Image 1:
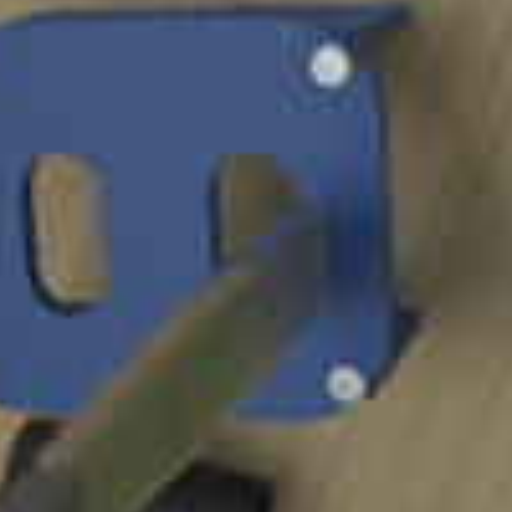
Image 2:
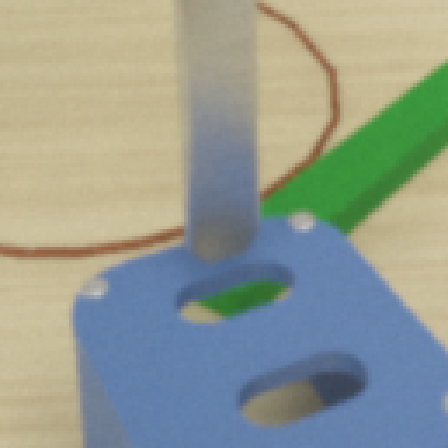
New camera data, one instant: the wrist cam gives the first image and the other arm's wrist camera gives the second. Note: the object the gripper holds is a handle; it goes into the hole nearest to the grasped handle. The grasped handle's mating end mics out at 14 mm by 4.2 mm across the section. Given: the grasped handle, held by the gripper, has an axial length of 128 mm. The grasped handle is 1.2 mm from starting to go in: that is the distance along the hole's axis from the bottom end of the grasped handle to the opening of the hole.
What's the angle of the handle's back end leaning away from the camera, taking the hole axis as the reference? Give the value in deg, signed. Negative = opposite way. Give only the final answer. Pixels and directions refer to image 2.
0
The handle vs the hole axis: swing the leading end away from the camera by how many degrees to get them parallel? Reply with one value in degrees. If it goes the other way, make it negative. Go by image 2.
0
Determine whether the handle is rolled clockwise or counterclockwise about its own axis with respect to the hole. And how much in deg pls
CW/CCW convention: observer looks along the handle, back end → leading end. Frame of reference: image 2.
0°
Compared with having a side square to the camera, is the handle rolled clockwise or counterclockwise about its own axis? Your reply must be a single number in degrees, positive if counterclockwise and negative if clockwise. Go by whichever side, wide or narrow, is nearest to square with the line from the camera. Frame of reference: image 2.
22
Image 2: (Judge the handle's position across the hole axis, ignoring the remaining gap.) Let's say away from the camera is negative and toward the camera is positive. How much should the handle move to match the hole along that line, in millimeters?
+8 mm
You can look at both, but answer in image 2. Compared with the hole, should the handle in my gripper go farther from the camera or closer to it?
It should go closer to the camera.
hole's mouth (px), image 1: [253, 237]
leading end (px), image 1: [317, 252]
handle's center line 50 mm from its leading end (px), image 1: [181, 384]
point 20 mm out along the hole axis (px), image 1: [201, 280]
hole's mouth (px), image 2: [235, 291]
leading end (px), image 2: [223, 255]
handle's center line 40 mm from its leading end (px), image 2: [217, 49]
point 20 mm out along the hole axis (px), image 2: [232, 190]
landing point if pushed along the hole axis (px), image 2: [224, 261]
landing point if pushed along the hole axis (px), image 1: [319, 250]
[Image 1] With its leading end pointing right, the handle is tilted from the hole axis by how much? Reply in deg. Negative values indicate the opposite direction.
0
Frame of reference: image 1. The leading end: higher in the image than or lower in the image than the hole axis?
lower
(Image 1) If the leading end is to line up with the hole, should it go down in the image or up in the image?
up
